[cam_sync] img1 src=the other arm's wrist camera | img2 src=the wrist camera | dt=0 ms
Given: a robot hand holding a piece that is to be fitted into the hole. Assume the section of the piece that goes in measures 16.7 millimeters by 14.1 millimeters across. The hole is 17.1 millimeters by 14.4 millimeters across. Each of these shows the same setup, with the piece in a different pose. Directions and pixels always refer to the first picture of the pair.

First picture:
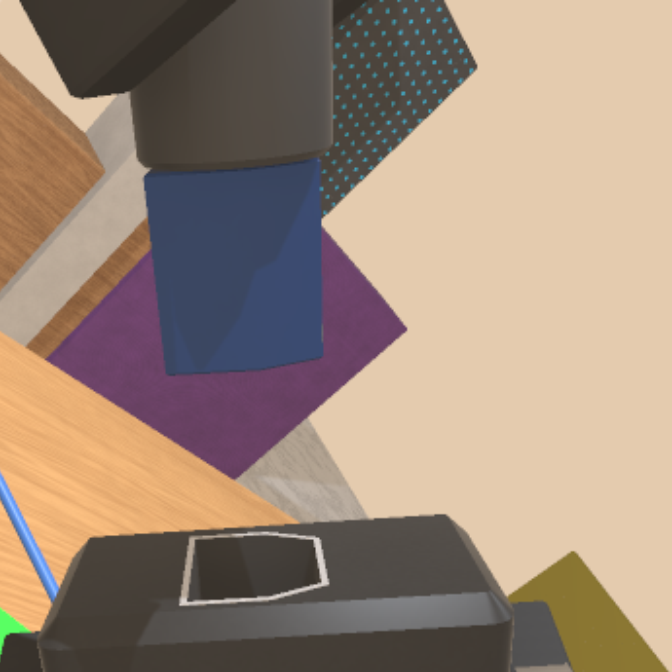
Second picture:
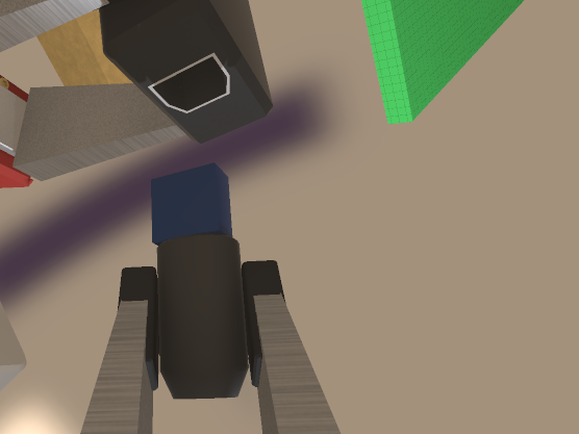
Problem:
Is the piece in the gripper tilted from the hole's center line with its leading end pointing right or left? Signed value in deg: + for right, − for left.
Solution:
0

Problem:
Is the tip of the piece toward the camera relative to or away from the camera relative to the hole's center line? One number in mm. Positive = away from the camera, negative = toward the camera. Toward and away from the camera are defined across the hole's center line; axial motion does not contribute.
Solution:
-4.5

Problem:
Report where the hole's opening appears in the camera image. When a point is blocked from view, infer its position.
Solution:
(254, 564)

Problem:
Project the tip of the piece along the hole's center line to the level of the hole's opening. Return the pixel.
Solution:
(262, 580)

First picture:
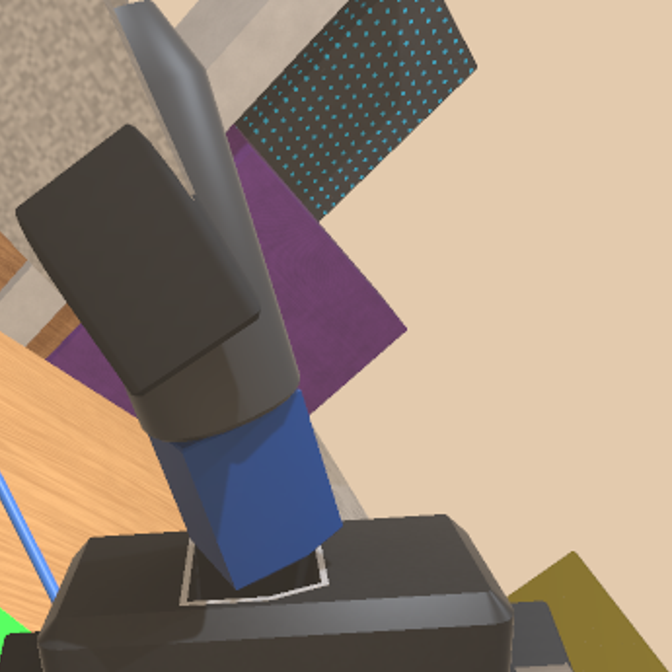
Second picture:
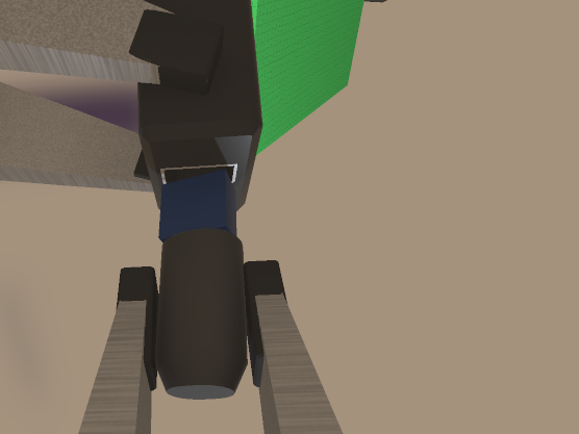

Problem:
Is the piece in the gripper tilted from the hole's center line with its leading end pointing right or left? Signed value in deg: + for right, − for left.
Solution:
15

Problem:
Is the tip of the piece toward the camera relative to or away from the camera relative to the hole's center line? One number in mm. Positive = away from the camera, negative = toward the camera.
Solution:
0.8

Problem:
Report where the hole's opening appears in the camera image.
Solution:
(254, 564)

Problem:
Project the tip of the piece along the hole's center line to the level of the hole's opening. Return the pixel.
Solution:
(268, 560)

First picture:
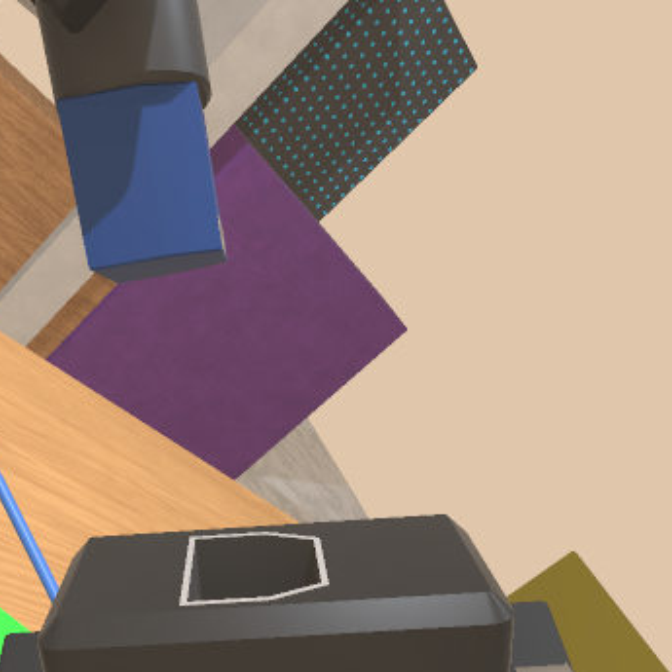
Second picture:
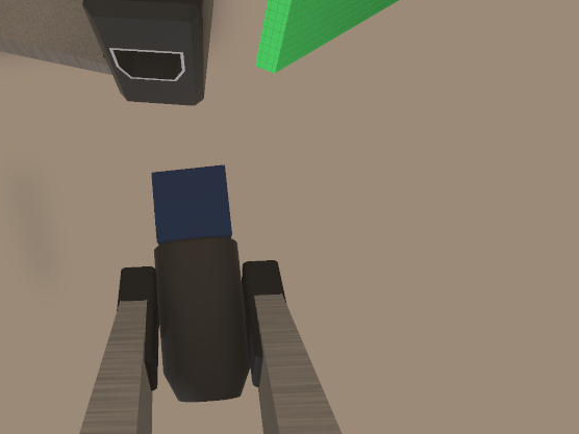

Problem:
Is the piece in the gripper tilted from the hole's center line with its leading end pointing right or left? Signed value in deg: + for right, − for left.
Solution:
5

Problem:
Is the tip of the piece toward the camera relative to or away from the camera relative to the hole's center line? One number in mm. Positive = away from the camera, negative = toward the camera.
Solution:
14.4

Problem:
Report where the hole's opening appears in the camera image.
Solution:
(254, 564)

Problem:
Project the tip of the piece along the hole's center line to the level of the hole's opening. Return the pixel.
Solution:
(190, 523)

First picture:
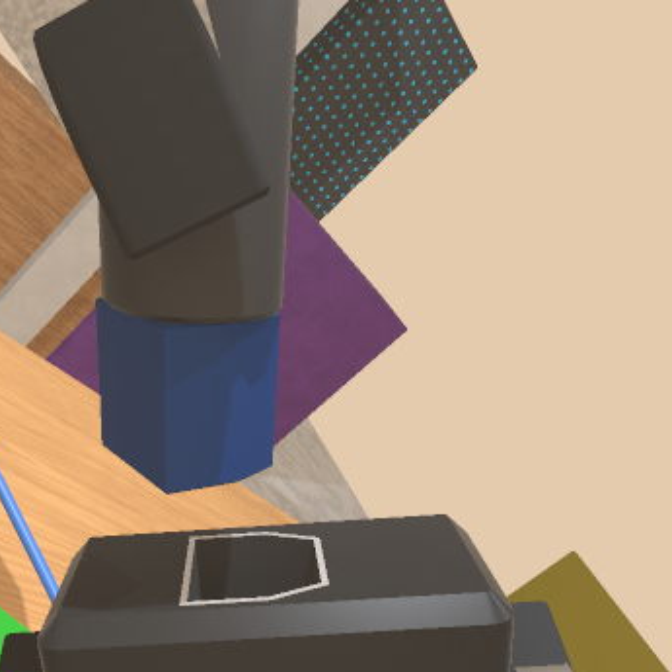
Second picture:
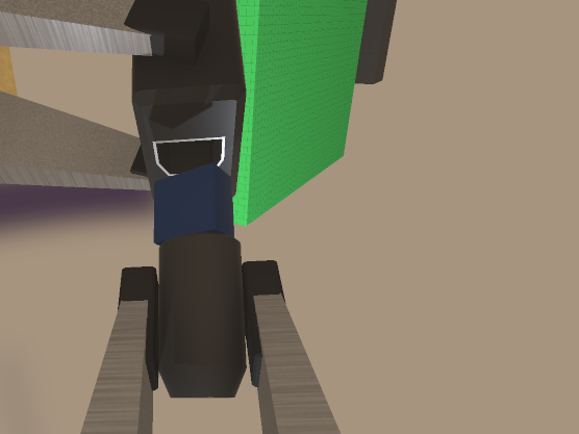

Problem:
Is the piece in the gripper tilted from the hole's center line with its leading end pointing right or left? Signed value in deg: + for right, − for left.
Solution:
-6

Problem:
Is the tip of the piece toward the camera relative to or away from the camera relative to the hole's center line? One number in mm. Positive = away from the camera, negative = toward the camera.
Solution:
2.2

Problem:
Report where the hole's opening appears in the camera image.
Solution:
(254, 564)

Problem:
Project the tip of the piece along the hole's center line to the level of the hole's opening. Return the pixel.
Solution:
(200, 561)

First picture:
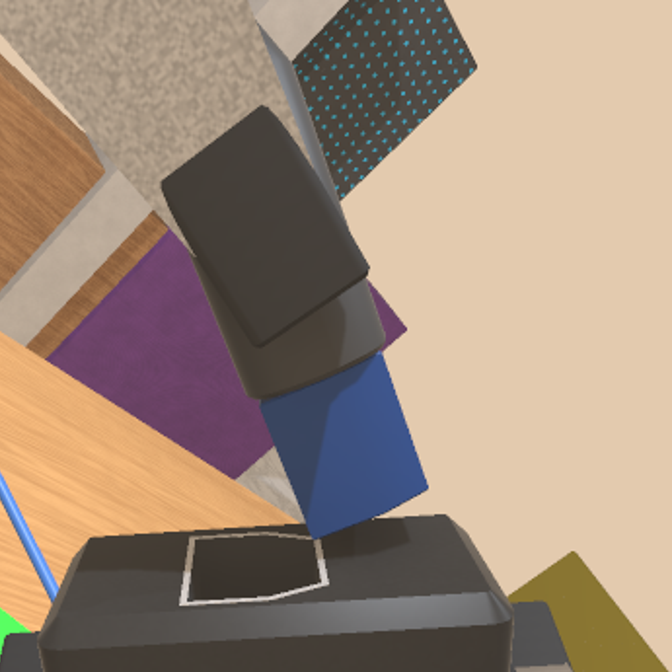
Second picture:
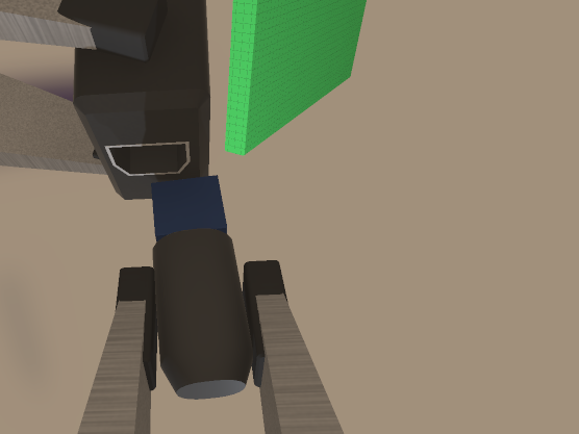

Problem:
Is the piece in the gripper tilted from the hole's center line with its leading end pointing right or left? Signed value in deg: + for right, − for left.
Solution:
19

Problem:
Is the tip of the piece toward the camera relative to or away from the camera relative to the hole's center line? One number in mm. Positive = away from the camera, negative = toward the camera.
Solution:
8.4

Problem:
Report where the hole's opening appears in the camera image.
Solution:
(254, 564)

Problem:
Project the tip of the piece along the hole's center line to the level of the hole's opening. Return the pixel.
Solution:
(364, 531)

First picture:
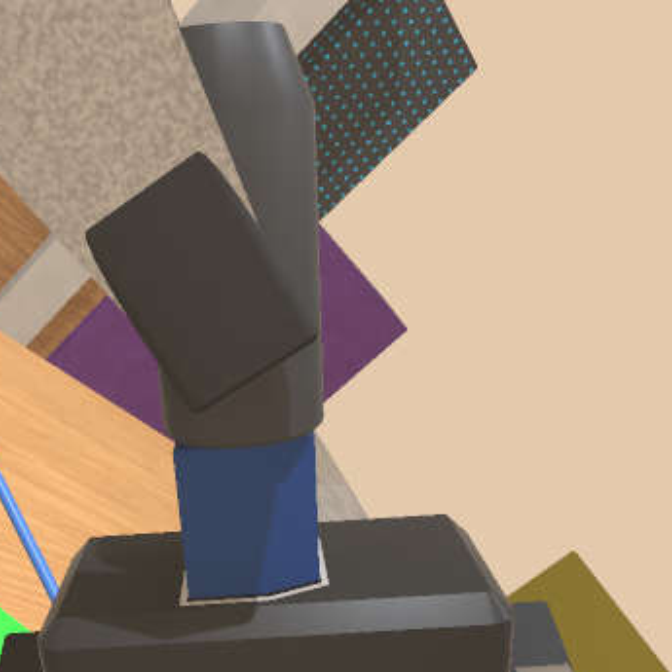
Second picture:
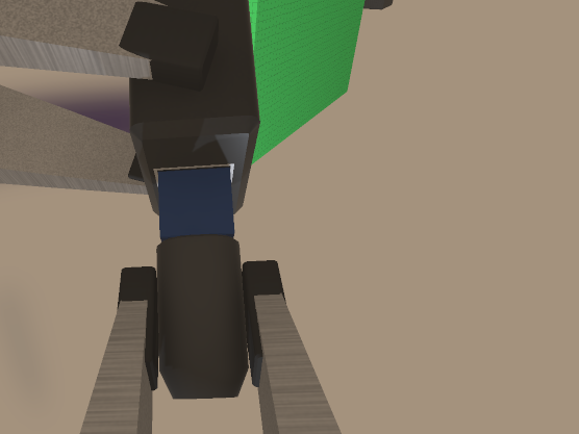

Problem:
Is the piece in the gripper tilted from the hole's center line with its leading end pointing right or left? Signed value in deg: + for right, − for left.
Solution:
0

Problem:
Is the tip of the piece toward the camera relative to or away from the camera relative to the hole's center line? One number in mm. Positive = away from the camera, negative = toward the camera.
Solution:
0.0

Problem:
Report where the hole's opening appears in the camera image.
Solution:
(254, 564)

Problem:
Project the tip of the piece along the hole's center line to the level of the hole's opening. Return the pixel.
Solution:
(254, 564)
